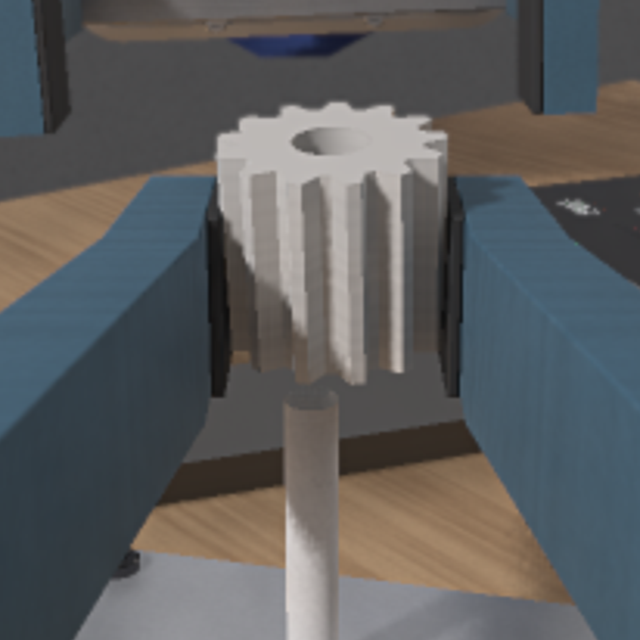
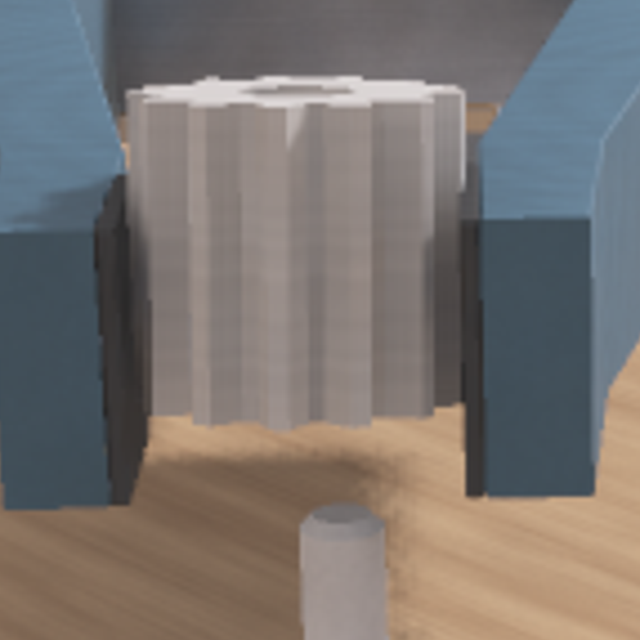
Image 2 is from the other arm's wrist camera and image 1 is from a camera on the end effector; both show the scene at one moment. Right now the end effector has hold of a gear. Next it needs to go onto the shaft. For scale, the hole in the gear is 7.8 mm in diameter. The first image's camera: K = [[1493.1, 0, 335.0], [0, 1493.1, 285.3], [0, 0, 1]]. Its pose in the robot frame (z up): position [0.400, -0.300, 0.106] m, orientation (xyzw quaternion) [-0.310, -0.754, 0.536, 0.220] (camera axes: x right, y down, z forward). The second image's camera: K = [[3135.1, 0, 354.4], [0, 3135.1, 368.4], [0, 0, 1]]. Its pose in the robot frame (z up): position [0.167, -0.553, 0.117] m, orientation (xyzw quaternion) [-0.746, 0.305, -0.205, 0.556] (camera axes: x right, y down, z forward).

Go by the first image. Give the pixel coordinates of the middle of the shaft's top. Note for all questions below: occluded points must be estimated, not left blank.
(311, 391)

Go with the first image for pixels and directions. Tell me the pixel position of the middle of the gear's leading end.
(336, 330)

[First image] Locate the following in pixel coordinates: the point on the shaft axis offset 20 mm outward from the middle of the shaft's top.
(310, 209)

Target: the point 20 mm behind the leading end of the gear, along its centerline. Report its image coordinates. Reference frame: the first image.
(331, 147)

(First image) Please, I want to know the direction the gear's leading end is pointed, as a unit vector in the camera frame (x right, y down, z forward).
[0.03, 0.90, 0.44]

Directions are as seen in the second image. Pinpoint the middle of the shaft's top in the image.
(341, 513)

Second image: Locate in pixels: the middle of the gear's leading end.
(298, 398)

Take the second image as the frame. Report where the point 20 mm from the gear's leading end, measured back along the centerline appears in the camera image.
(296, 102)

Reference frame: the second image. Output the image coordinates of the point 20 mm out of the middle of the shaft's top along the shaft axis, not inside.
(330, 227)

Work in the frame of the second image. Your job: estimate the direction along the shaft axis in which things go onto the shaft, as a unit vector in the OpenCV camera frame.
[0.03, 0.95, 0.30]

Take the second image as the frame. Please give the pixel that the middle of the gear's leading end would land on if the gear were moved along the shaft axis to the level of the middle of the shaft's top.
(302, 504)

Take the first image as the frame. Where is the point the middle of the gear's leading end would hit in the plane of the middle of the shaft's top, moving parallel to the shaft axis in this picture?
(336, 398)

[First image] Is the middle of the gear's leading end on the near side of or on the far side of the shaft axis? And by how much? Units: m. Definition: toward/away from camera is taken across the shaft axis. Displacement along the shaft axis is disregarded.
Near side, 0.0020 m

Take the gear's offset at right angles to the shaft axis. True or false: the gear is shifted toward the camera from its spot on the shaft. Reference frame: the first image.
True

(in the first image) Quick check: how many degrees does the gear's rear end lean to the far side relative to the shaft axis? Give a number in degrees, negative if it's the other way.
-7
